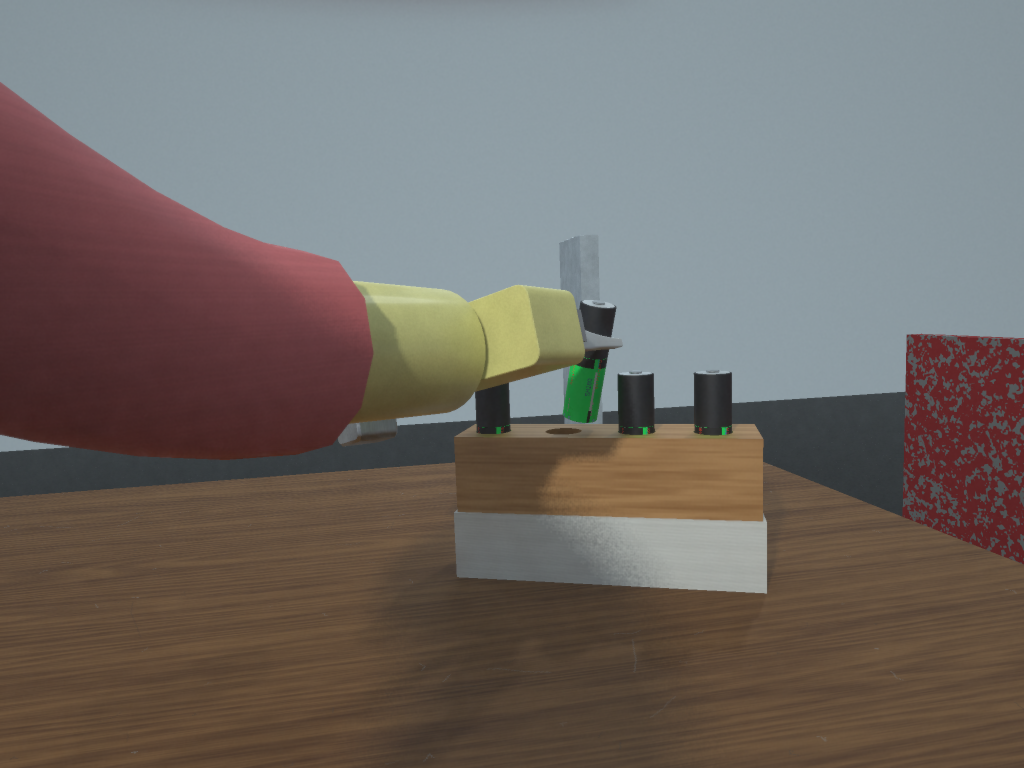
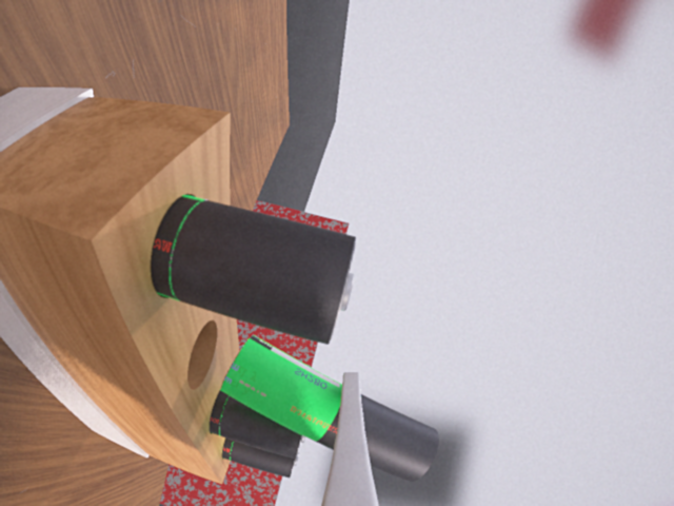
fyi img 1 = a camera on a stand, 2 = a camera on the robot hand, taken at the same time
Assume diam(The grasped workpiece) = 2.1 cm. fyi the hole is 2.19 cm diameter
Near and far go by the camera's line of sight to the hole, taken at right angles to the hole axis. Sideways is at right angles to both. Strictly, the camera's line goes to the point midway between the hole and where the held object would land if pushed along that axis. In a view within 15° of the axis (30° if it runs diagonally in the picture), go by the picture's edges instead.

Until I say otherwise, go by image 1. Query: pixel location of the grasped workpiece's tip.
(579, 416)
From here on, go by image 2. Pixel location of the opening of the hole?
(203, 355)
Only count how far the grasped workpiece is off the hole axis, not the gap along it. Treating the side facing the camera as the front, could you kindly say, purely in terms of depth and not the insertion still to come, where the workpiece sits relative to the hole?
Behind it
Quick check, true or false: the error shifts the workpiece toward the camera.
False
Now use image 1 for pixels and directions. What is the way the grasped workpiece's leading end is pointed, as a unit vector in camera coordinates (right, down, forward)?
[-0.13, 0.94, 0.31]
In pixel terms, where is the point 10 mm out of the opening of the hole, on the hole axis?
(563, 414)
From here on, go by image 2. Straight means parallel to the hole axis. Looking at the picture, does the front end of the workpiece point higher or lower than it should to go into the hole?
higher
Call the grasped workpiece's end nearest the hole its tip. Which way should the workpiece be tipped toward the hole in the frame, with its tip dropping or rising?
dropping
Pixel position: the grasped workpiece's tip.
(236, 362)
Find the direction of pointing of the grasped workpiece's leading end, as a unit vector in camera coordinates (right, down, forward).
[-0.87, -0.49, 0.01]
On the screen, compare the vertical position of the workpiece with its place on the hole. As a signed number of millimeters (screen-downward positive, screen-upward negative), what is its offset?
-1.2 mm
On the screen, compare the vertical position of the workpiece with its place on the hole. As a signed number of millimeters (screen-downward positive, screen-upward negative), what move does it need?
+1.2 mm
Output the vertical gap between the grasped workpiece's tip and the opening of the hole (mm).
7.9
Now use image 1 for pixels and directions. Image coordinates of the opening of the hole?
(563, 431)
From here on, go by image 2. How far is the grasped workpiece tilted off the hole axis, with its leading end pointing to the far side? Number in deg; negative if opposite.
-7
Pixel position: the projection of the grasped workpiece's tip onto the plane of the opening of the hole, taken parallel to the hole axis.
(214, 354)
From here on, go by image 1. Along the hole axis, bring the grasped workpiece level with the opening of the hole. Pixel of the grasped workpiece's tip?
(580, 429)
